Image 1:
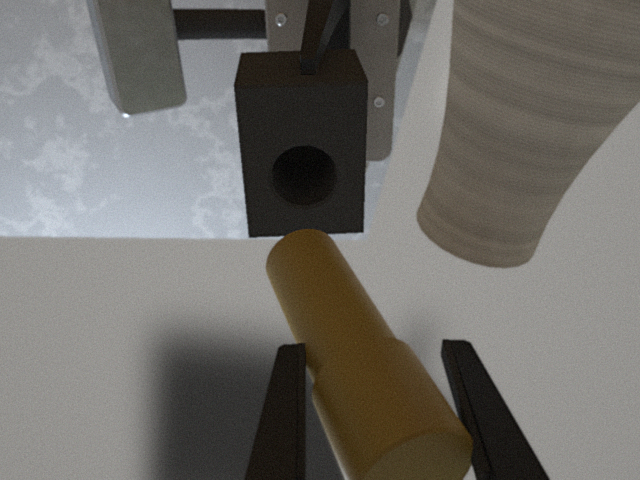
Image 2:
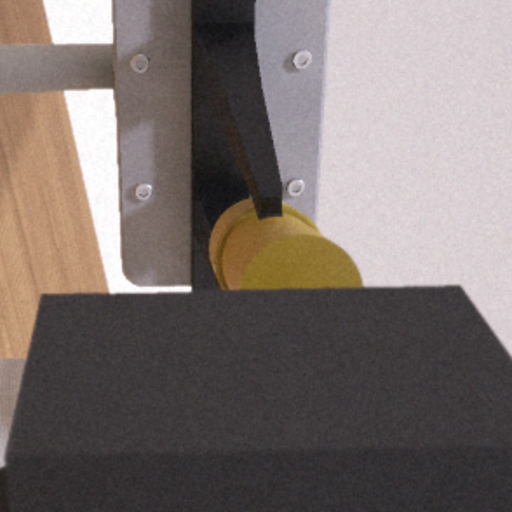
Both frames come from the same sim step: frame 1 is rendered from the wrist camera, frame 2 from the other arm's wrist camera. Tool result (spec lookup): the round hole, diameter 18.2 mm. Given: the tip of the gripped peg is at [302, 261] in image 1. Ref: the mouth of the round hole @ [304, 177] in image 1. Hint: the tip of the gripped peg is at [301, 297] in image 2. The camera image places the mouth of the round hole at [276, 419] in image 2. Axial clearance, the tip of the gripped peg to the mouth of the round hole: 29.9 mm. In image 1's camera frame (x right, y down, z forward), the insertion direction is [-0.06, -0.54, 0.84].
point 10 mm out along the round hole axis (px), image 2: [266, 377]
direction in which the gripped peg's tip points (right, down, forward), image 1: [-0.31, -0.52, 0.80]
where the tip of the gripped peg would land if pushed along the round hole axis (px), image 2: [338, 405]
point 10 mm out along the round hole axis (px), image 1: [305, 194]

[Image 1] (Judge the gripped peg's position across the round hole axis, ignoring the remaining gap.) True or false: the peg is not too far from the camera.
False

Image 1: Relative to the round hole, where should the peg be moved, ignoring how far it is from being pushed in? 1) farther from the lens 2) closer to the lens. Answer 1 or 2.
2

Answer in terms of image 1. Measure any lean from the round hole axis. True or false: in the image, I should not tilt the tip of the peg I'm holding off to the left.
True

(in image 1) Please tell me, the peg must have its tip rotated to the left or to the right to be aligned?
To the right.
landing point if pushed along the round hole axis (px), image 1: [298, 200]

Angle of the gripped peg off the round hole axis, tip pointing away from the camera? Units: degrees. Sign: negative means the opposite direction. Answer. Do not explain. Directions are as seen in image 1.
-1.0
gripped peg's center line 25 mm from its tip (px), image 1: [338, 329]
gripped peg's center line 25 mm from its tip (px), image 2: [280, 272]
